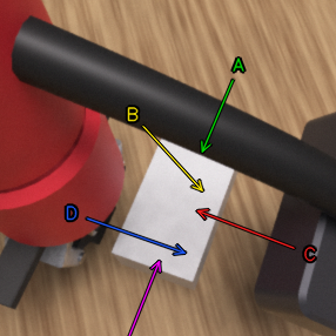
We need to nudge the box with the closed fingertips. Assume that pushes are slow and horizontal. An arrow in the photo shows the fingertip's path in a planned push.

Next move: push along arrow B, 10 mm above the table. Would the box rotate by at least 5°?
Yes.
